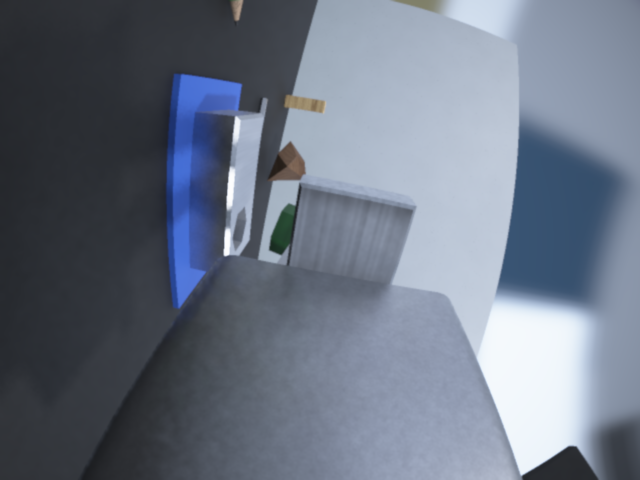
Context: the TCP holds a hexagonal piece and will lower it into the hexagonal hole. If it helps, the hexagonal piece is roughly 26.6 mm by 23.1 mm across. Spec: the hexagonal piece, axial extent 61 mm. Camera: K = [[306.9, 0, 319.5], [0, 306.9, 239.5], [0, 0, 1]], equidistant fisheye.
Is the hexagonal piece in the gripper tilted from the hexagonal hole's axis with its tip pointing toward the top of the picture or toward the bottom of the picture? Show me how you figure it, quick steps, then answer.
Tip at [278, 226]
10 mm back along its center line: [296, 233]
If it were straight, that would be at [297, 230]
The difference has a component of 3.8 px toward the bottom of the picture
At about 1.95 px/mm, that's 3.8 / 1.95 = 1.9 mm
Its back end leans asin(1.9 / 10) = 11° that way, so its tip points toward the top of the picture
Answer: Up
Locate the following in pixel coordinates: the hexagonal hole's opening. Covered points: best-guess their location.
[239, 229]
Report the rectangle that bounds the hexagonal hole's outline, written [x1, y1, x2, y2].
[232, 207, 246, 250]
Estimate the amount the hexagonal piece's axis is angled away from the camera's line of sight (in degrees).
82 degrees
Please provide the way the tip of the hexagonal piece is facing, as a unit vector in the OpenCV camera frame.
[-0.93, -0.38, 0.00]
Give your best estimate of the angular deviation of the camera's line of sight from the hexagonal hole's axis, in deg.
75 degrees
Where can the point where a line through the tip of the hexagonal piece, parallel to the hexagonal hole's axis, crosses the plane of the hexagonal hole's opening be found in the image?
[231, 217]
